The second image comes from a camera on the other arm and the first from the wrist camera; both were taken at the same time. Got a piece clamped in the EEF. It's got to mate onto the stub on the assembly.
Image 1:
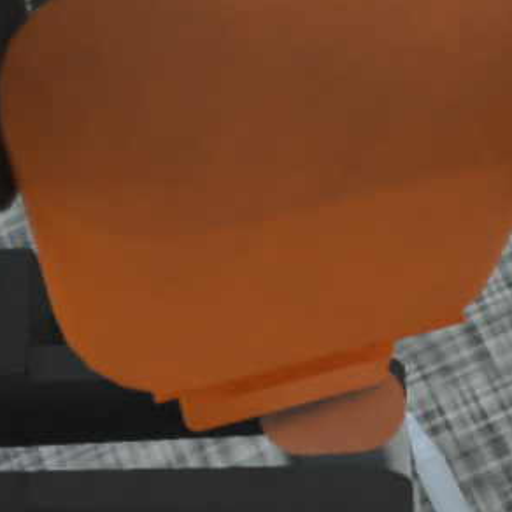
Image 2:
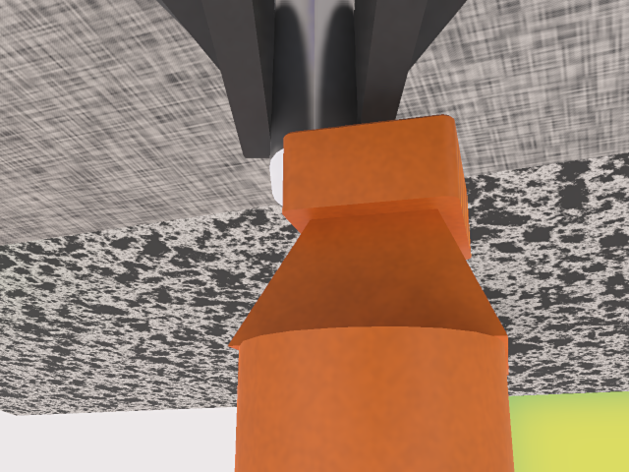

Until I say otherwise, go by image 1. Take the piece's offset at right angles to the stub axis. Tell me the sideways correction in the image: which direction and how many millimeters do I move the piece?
Right, 5.0 mm

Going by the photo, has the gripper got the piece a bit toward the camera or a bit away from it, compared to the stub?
A bit away from the camera, 9.7 mm.

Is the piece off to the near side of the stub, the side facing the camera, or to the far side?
far

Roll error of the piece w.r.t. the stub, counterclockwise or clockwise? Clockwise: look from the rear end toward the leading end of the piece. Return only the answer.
Counterclockwise

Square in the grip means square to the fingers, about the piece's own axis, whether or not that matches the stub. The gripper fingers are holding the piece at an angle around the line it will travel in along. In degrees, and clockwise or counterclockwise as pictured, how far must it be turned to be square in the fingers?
18 degrees, clockwise

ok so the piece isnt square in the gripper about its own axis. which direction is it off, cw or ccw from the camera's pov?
ccw

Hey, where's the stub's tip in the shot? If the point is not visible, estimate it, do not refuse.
[331, 407]

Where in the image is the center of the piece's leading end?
[267, 338]

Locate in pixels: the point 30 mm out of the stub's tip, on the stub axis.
[306, 304]

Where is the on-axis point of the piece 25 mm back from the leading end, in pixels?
[278, 243]

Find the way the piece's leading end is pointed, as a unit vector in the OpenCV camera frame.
[-0.06, 0.37, 0.93]

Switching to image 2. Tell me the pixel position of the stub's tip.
[314, 180]

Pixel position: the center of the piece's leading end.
[384, 166]

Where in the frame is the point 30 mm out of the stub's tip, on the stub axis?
[314, 413]

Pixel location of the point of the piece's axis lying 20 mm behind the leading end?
[388, 334]

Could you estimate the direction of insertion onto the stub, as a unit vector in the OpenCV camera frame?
[0.00, -0.89, 0.46]

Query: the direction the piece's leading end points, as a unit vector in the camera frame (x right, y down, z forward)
[0.00, -0.95, 0.30]

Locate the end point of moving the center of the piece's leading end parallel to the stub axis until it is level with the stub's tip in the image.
[383, 149]

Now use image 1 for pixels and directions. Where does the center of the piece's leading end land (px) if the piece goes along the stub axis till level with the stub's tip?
[270, 346]
